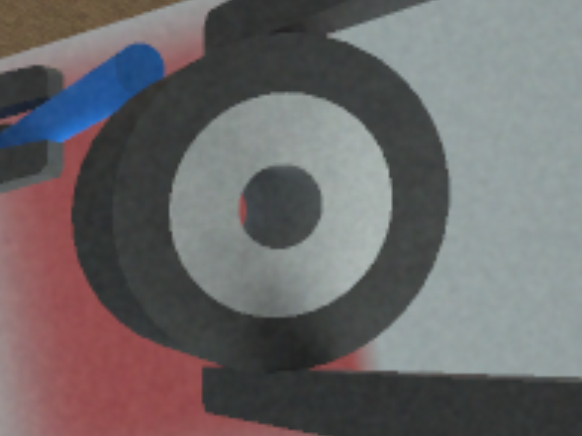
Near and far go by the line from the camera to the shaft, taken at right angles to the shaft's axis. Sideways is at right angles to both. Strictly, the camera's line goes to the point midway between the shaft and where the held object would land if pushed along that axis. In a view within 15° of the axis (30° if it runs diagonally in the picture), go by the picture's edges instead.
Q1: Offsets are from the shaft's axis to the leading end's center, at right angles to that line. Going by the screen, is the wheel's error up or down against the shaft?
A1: The error is down on the screen.

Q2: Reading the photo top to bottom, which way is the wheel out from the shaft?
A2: Toward the bottom

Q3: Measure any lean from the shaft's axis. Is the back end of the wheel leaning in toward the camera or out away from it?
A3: toward
